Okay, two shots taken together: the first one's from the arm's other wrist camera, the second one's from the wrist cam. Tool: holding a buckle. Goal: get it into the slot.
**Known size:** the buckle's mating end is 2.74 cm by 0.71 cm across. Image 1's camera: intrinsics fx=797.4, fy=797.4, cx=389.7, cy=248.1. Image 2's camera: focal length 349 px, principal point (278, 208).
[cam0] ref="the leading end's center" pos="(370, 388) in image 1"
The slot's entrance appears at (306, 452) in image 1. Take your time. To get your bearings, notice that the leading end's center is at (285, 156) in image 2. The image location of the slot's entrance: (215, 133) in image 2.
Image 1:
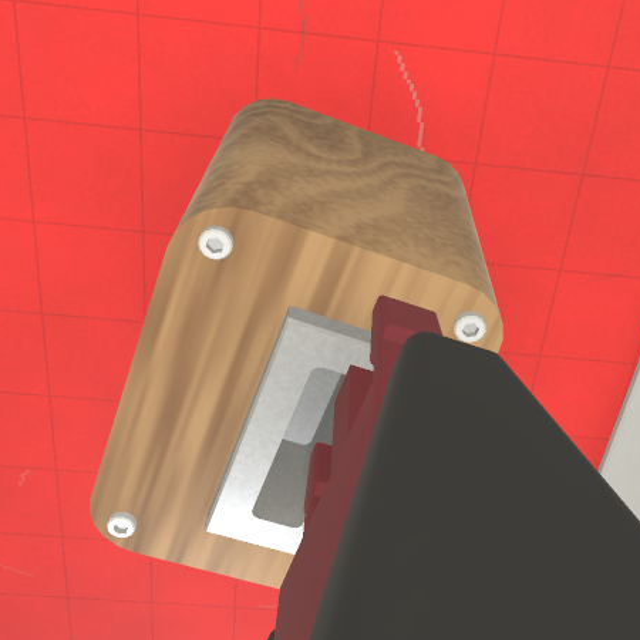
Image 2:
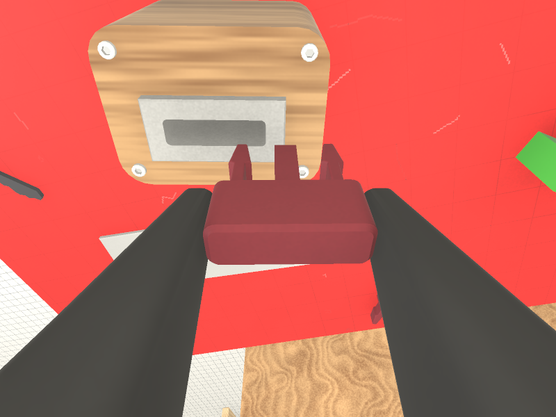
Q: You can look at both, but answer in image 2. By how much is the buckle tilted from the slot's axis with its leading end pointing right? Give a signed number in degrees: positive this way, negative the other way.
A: -1
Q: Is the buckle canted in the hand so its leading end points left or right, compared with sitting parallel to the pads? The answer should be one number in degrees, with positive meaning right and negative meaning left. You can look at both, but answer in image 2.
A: -1
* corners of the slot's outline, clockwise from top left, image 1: (313, 364), (369, 382), (300, 529), (249, 516)
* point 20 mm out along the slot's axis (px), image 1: (294, 569)
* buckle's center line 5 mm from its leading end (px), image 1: (370, 414)
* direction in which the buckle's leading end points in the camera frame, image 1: [-0.03, -0.43, 0.90]
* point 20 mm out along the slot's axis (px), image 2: (202, 170)
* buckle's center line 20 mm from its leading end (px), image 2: (287, 201)
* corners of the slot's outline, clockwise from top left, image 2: (161, 119), (265, 120), (265, 146), (166, 145)
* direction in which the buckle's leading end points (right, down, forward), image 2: [-0.01, -0.61, 0.80]
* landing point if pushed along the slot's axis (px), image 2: (284, 140)
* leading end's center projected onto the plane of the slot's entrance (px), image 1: (370, 346)
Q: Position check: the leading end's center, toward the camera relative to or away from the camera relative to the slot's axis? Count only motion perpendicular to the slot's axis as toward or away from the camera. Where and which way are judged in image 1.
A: toward
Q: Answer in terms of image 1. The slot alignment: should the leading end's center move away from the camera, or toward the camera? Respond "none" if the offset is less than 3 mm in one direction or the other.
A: away
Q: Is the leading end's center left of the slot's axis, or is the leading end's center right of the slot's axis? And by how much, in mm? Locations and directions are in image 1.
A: right, 7.6 mm
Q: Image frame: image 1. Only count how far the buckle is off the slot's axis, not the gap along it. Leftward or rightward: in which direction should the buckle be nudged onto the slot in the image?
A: Leftward
